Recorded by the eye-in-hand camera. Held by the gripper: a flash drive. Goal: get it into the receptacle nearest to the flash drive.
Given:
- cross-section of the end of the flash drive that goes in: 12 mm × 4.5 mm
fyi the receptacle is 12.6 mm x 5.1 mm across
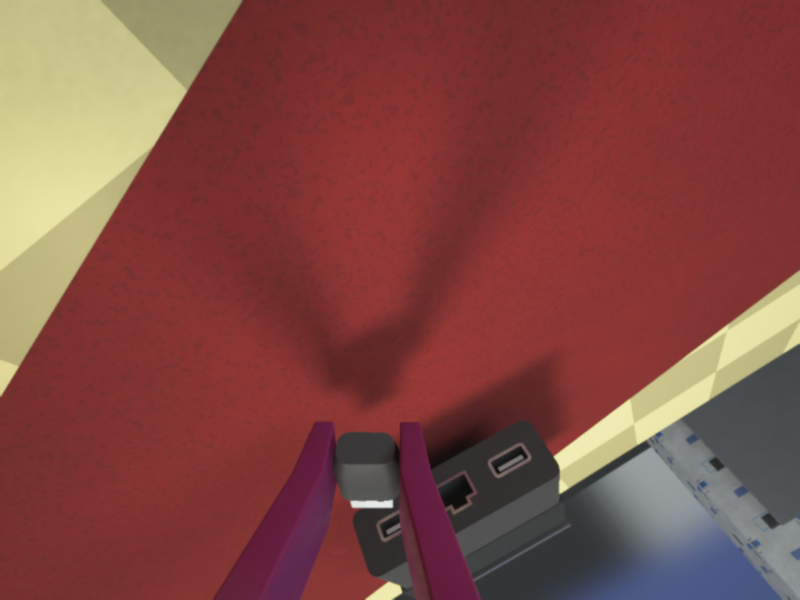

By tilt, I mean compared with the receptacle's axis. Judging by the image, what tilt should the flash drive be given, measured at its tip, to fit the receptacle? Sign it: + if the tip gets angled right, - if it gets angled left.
14.9°
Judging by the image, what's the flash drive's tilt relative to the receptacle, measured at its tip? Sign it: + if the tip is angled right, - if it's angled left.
-14.9°
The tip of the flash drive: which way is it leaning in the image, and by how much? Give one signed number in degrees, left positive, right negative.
14.9°
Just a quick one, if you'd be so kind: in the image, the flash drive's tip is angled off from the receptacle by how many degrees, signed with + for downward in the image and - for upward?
+6.0°
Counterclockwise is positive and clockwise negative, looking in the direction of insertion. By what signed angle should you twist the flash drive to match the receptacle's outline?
+23.4°
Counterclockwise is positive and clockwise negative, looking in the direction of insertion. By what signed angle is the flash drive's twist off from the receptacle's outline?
-23.4°
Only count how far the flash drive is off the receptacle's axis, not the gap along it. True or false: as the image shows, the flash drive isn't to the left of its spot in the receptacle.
True
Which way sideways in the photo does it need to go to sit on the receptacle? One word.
left
